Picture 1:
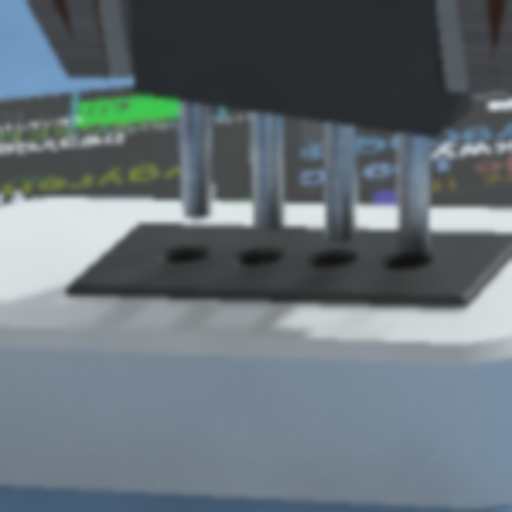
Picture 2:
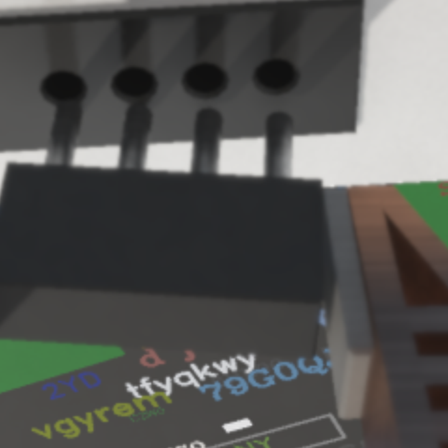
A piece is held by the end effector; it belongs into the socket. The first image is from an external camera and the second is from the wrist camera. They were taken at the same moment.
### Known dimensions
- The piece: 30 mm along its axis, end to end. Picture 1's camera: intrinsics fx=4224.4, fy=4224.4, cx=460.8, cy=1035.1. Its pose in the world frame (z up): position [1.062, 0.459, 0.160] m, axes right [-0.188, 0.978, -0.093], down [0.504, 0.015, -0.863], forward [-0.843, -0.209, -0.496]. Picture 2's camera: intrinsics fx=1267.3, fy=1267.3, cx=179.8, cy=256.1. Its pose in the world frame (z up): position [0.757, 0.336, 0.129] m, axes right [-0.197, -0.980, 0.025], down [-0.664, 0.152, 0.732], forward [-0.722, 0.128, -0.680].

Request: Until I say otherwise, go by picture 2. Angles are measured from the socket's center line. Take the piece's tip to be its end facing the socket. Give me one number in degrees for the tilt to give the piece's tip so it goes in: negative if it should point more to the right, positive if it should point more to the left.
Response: +6°
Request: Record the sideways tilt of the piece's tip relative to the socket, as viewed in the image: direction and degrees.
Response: Right, 6°
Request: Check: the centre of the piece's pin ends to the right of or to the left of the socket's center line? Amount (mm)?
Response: Right, 0.3 mm
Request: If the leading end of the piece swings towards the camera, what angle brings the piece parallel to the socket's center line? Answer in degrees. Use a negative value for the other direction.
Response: -1
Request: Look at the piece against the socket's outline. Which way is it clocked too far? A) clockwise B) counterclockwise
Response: A
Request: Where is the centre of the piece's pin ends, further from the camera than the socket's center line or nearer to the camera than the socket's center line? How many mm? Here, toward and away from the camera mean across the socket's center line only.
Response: Further, 3.7 mm
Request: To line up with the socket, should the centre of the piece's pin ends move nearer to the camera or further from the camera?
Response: Nearer
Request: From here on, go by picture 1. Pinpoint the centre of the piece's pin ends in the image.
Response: (304, 230)
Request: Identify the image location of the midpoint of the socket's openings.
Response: (295, 257)
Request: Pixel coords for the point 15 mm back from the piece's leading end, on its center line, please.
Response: (302, 87)
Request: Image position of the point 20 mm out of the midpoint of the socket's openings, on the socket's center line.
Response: (272, 63)
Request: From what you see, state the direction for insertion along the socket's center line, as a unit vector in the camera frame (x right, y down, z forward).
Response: [0.09, 0.86, 0.50]
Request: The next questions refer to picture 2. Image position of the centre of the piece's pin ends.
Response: (173, 116)
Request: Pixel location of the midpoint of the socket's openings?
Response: (169, 82)
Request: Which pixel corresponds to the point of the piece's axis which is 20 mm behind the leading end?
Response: (158, 244)
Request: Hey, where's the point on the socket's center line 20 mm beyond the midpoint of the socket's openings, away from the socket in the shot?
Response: (173, 208)
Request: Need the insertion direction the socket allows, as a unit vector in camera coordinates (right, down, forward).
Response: [-0.02, -0.73, 0.68]
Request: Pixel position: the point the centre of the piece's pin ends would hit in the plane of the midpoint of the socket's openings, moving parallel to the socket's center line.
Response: (173, 107)
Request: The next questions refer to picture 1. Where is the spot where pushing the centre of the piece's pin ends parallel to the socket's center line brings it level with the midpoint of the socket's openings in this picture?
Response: (306, 244)
